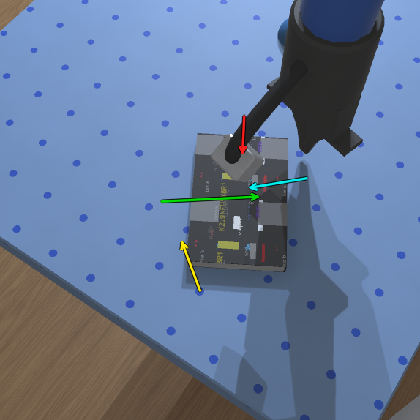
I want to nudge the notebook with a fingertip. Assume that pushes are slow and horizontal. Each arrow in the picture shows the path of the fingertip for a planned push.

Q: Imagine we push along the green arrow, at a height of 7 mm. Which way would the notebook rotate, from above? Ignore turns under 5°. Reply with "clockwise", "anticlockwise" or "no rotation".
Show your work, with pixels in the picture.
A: The push goes from (161, 201) to (257, 196).
In the picture, it goes mostly right.
The center of mass is at (239, 199).
The push's line passes through the center of mass.
Pushing right, through the center of mass, slides it with almost no turn.
Answer: no rotation
